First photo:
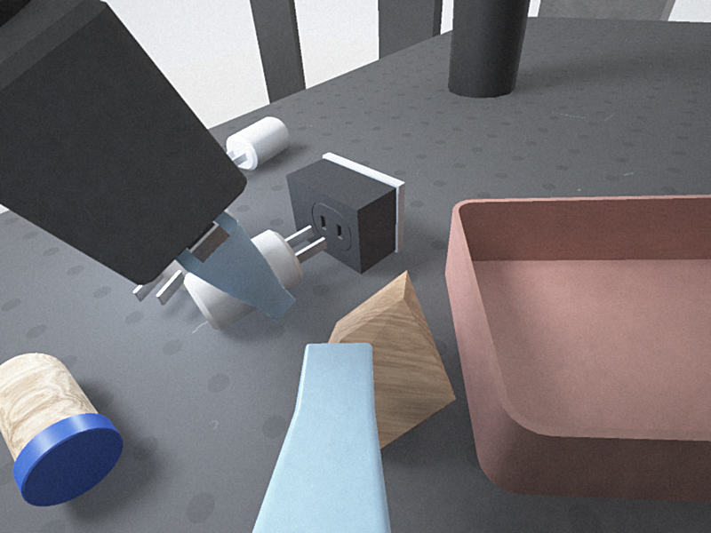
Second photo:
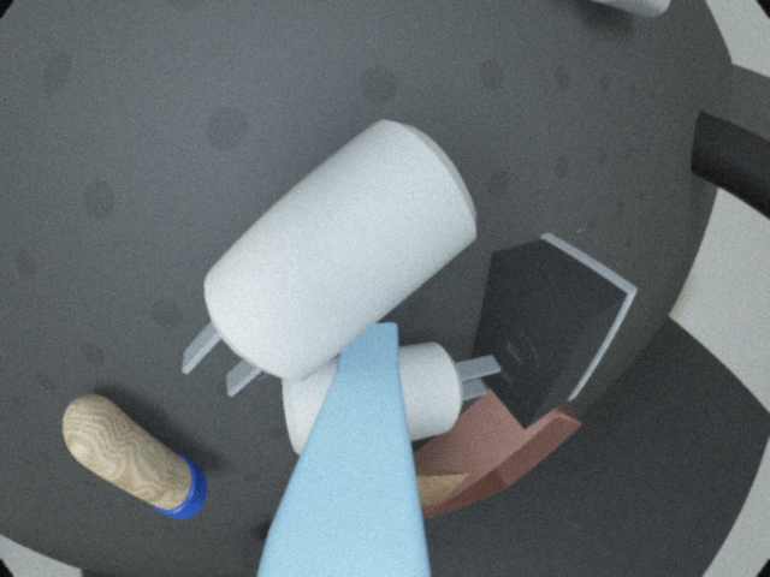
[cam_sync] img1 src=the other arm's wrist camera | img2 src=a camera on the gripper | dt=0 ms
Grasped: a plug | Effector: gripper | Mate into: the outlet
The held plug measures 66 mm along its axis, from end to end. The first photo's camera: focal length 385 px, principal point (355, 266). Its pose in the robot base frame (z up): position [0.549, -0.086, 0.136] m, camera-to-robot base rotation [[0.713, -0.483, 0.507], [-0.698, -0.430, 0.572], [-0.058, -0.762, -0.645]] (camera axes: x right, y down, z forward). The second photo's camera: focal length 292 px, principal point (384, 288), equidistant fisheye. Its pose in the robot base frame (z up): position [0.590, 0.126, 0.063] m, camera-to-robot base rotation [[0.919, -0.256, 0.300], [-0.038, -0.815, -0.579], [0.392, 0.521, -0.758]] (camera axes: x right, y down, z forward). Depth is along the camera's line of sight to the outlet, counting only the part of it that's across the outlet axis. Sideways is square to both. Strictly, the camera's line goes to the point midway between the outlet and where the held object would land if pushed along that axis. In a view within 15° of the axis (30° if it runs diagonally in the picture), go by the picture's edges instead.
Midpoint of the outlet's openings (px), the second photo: (510, 364)
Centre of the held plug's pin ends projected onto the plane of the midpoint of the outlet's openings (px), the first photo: (332, 228)
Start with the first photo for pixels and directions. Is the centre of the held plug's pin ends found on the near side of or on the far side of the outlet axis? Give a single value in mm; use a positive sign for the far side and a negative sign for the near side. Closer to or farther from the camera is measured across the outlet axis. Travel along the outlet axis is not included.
0
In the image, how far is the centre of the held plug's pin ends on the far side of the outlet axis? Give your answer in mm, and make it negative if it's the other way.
0
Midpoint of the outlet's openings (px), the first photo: (331, 227)
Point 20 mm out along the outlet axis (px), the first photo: (301, 244)
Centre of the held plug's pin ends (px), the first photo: (319, 236)
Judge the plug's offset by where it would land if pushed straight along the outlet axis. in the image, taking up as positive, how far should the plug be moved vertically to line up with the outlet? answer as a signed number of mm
+1 mm
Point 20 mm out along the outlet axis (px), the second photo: (465, 386)
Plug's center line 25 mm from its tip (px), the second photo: (424, 390)
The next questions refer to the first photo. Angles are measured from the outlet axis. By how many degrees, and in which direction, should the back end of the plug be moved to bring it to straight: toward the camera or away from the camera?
11°, toward the camera
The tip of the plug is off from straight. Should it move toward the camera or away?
away
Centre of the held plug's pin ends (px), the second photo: (489, 374)
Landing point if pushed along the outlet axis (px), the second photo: (509, 364)
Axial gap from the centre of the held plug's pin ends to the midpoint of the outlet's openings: 9 mm
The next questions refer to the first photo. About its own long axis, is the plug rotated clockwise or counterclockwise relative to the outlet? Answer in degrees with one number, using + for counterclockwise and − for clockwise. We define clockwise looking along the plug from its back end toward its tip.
-2
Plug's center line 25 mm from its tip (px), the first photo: (277, 260)
